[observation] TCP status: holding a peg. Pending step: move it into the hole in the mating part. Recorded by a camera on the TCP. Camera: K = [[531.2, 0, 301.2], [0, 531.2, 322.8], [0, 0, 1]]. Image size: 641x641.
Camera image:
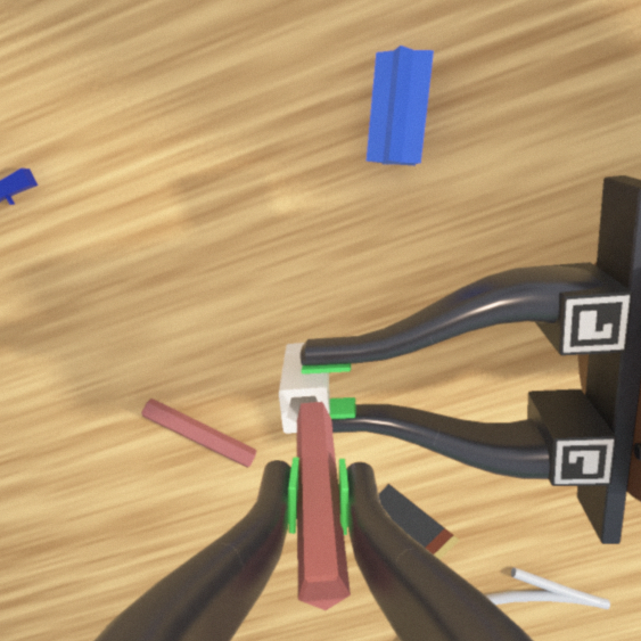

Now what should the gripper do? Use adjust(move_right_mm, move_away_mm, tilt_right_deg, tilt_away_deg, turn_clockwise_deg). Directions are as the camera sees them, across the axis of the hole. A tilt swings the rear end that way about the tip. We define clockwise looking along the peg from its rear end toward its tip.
adjust(-2.5, 3.8, -3, -3, 1)
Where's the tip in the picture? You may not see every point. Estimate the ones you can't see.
(313, 413)
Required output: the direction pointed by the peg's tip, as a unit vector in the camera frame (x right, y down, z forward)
[-0.01, -0.42, 0.91]
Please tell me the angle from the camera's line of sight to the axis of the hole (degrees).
31.2
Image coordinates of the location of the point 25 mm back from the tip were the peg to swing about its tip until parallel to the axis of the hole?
(311, 469)
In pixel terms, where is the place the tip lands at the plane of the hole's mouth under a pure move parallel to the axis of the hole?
(313, 400)
